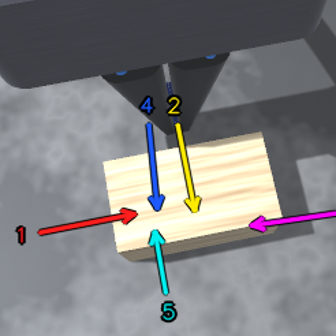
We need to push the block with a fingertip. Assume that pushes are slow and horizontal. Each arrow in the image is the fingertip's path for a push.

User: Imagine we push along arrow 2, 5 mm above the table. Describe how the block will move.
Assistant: It slides along with almost no turn.
